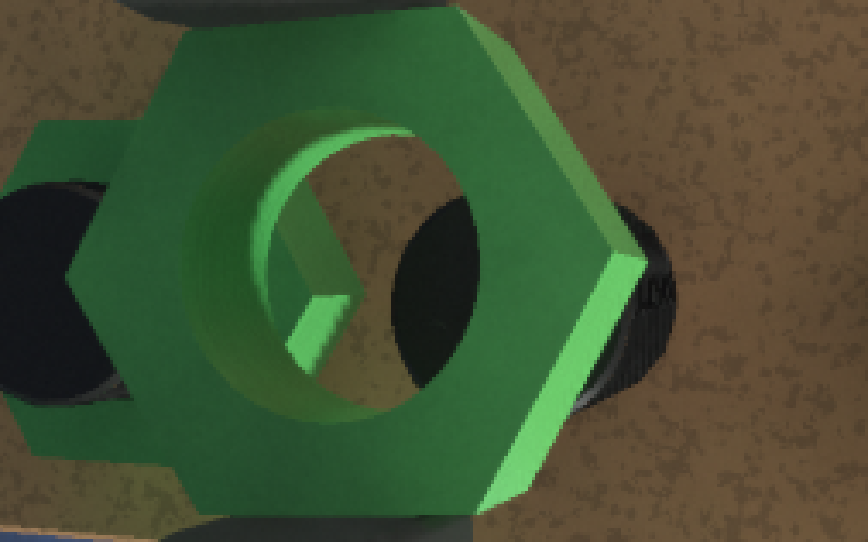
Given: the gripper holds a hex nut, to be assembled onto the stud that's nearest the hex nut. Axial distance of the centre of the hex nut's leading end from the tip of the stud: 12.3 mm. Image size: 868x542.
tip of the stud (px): x=507, y=307
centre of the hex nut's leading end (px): x=396, y=272
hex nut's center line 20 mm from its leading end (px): x=327, y=265
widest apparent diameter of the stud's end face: 233 px
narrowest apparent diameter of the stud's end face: 226 px
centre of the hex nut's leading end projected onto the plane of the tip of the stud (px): x=431, y=271
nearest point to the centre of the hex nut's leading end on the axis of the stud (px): x=477, y=311
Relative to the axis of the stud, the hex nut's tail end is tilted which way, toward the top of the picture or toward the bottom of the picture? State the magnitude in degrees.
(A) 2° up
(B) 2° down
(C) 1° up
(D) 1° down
A
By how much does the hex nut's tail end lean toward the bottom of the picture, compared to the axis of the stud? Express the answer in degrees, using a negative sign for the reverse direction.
-2
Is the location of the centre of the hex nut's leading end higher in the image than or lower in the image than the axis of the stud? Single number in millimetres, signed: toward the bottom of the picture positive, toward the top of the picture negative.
-3.3
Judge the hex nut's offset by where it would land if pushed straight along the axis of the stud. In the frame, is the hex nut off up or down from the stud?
up
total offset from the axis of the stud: 8.0 mm
